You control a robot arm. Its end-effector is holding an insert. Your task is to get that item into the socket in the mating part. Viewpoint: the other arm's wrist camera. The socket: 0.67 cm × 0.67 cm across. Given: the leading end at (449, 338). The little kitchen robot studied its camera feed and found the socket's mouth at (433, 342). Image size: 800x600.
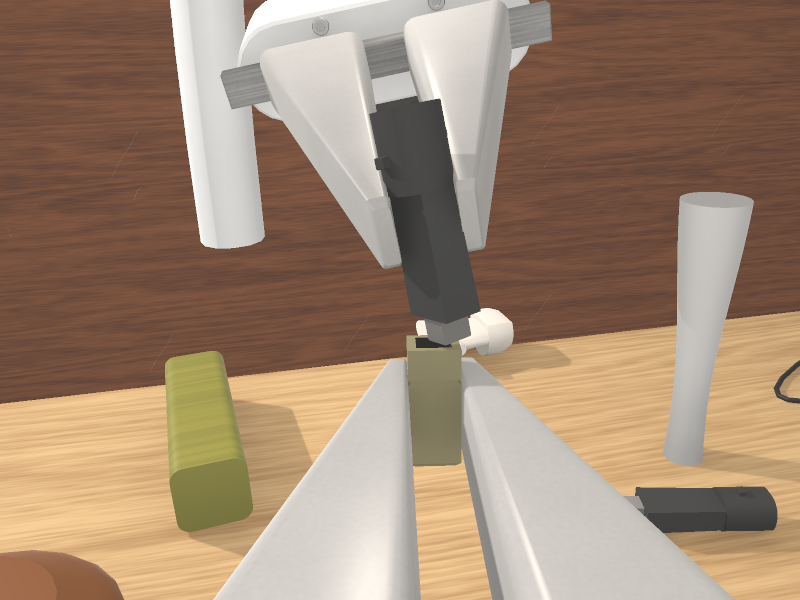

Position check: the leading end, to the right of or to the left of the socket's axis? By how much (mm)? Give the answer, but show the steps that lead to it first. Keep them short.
Leading end at (449, 338), socket at (433, 342)
Gap along the axis ≈ 1.7 mm
Pushed straight in, it lands at (449, 346)
Its miss has a component of 16.7 px right
Scale that way ≈ 5.25 px/mm
Offset = 16.7 / 5.25 = 3.2 mm
Answer: Right, 3.2 mm
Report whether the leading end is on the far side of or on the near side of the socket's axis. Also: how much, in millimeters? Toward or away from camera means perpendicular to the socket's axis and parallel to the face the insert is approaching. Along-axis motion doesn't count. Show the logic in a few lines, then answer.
Leading end at (449, 338), socket at (433, 342)
Gap along the axis ≈ 1.7 mm
Pushed straight in, it lands at (449, 346)
Its miss has a component of 4.4 px to the near side
Scale that way ≈ 1.58 px/mm
Offset = 4.4 / 1.58 = 2.8 mm
Answer: Near side, 2.8 mm
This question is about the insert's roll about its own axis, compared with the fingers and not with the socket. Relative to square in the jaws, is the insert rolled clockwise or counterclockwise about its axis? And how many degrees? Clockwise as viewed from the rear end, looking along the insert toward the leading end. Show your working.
Across its leading end, its midline runs from (436, 343) to (462, 333)
Square in the fingers, that would run from (434, 341) to (465, 335)
So it's rolled about 29° counterclockwise
Answer: Counterclockwise, 29 degrees
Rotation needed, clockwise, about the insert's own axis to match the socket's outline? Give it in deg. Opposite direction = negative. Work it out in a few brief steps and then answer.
Across its leading end, its midline runs from (436, 343) to (462, 333)
Matched to the socket, that would run from (434, 341) to (465, 335)
So it's rolled about 29° counterclockwise
Answer: 29
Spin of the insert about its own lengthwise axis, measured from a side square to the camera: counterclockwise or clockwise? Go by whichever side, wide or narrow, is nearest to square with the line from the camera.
Counterclockwise
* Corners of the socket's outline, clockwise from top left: (415, 337), (449, 337), (452, 347), (416, 348)
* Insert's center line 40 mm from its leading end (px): (407, 123)
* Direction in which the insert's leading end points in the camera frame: [0.20, 0.95, 0.24]
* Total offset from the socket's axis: 4.2 mm
